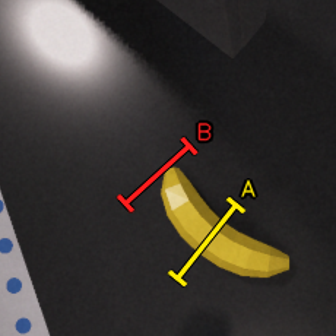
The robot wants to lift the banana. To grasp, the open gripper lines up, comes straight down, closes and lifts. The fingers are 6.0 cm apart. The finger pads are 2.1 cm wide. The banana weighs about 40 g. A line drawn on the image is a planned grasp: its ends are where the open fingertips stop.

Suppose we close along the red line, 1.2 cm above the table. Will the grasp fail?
Yes.
